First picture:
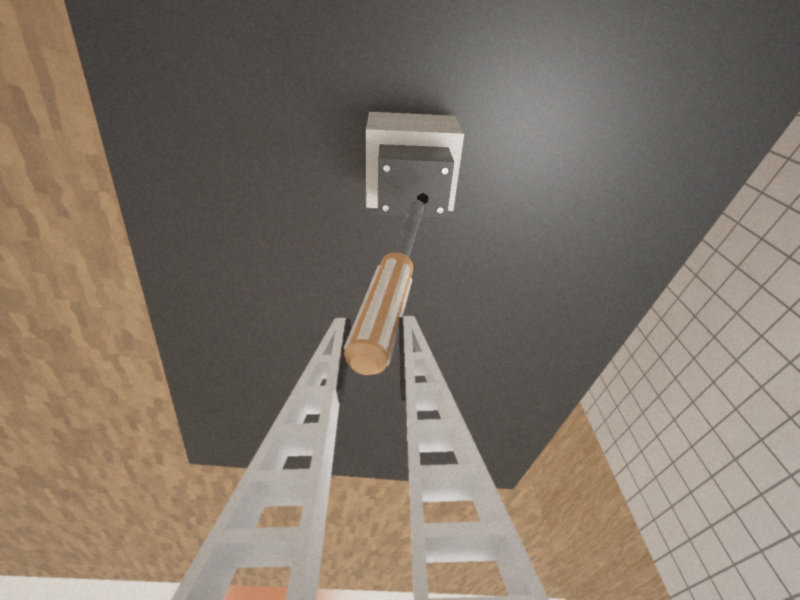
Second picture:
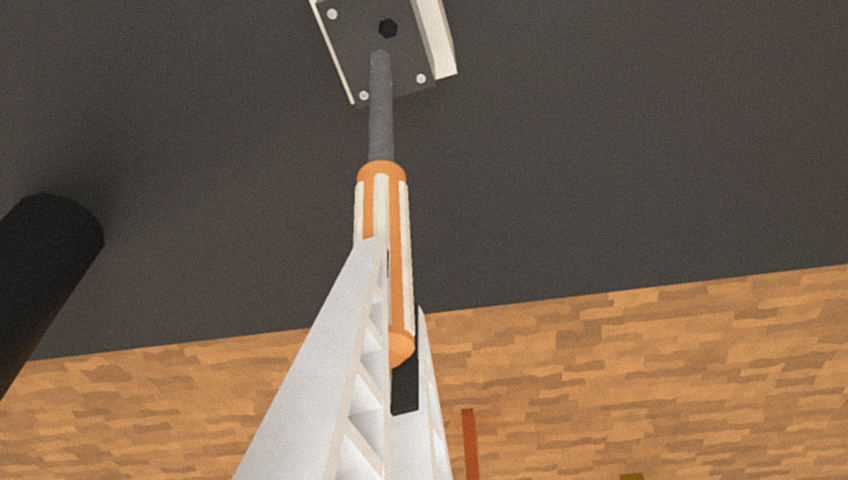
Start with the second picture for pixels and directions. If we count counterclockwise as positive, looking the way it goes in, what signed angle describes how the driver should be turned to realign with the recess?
-4°

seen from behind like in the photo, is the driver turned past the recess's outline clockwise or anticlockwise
anticlockwise

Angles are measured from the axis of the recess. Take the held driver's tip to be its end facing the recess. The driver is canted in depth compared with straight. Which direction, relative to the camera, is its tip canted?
Toward the camera

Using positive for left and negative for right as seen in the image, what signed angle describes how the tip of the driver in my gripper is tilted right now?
4°

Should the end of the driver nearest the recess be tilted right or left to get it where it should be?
right

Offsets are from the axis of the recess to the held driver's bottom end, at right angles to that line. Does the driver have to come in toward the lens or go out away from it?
in

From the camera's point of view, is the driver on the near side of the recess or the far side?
The far side.

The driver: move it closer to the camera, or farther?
Closer

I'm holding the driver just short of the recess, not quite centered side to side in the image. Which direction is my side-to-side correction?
Rightward.

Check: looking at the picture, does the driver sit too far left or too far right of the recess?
Too far left

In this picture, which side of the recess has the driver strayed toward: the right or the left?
It has strayed toward the left.
